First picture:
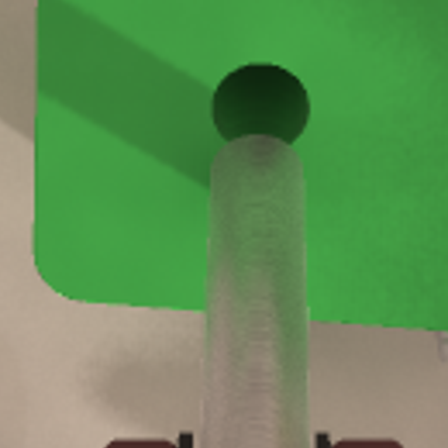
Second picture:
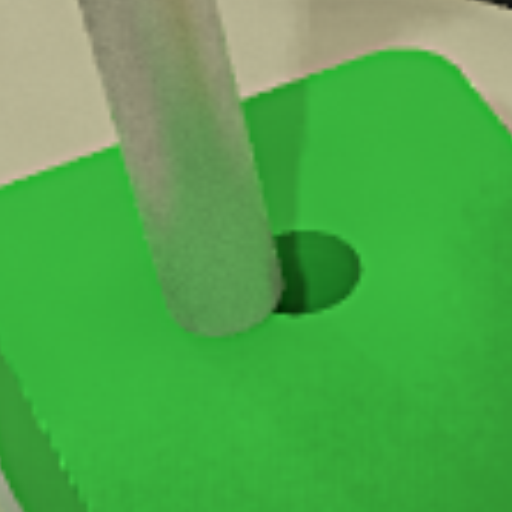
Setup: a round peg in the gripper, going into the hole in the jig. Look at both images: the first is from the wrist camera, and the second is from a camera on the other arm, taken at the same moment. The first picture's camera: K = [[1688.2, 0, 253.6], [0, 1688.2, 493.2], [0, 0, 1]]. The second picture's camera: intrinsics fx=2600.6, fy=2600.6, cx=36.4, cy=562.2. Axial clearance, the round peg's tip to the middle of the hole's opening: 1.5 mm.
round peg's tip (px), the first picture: (257, 174)
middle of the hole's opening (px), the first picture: (260, 109)
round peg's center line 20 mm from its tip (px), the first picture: (256, 271)
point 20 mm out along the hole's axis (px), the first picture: (261, 188)
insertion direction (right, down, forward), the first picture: [0.00, -0.63, 0.77]
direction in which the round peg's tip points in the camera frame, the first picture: [0.01, -0.70, 0.71]
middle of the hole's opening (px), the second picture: (299, 272)
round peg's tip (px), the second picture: (224, 291)
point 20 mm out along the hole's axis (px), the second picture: (284, 117)
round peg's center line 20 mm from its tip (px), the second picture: (185, 144)
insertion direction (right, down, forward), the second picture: [0.15, 0.64, 0.75]
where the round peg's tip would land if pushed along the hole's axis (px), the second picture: (225, 302)
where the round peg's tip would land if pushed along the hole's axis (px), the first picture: (257, 168)

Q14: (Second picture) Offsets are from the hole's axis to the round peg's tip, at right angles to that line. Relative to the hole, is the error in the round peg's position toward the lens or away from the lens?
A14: Toward the lens

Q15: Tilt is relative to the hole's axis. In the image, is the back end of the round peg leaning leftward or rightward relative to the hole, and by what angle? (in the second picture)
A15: Leftward, 5°

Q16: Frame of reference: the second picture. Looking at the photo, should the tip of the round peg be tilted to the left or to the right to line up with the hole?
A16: To the left.

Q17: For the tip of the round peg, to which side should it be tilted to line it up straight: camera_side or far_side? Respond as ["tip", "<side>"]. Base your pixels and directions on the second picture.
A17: ["tip", "camera_side"]

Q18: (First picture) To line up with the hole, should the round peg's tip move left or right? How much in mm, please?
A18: 0.5 mm right
